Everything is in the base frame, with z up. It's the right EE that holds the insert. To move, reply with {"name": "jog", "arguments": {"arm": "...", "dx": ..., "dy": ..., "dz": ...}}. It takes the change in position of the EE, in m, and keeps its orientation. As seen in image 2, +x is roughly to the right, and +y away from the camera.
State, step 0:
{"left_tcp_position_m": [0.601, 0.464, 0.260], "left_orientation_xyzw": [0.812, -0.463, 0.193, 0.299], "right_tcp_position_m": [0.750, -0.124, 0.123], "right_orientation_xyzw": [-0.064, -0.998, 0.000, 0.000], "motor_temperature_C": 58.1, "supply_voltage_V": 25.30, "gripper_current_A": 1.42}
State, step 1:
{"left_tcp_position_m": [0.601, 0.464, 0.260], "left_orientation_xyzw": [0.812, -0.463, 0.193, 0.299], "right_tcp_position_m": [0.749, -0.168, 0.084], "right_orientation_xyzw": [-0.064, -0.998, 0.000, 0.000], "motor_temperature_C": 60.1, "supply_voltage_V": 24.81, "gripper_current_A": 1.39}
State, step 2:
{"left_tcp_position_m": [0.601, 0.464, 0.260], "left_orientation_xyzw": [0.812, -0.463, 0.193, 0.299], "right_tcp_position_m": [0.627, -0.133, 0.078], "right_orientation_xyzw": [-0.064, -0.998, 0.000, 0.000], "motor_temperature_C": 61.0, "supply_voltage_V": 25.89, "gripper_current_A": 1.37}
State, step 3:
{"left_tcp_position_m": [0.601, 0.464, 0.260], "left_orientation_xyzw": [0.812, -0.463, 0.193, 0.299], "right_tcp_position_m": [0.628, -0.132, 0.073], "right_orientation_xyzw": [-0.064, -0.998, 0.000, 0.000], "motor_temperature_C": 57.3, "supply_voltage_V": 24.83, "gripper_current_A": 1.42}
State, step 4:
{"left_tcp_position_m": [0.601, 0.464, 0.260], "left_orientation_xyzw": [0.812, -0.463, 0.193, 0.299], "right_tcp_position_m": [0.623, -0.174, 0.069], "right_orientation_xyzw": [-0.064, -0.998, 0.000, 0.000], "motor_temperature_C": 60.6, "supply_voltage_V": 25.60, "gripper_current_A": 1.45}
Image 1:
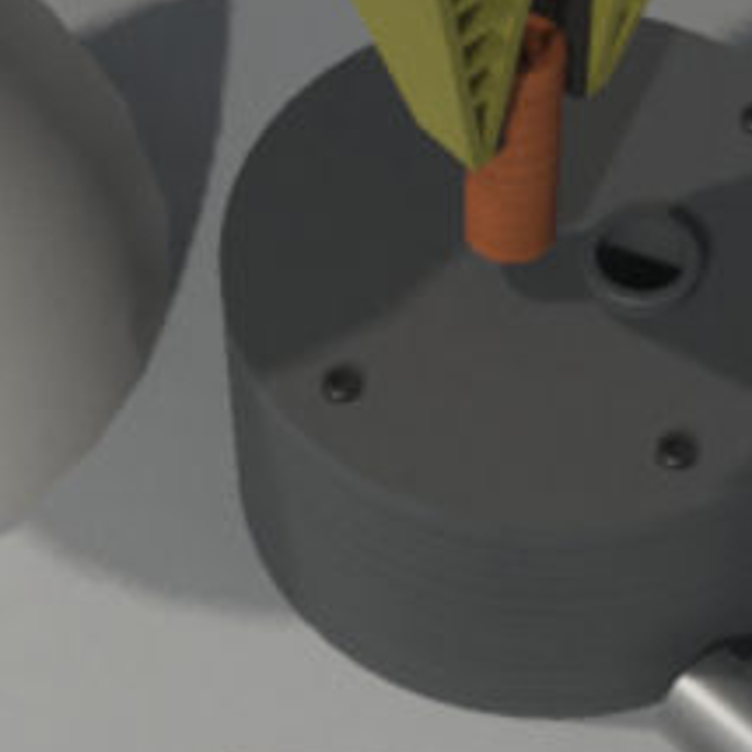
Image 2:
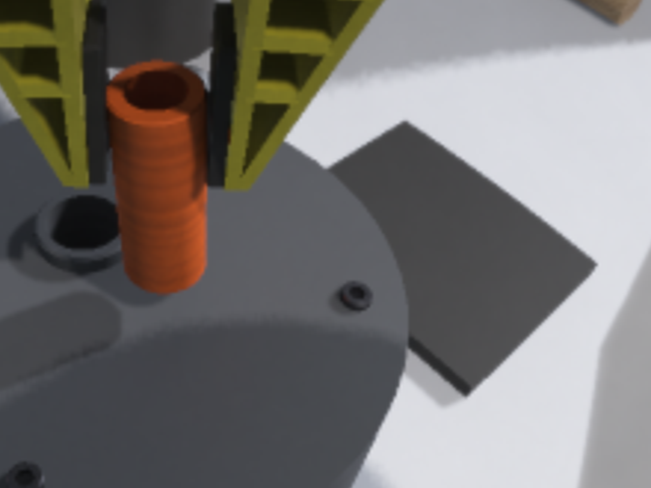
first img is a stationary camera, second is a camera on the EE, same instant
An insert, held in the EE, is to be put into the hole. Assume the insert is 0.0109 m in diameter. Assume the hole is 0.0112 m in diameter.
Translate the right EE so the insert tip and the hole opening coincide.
{"name": "jog", "arguments": {"arm": "right", "dx": -0.010, "dy": 0.012, "dz": -0.004}}
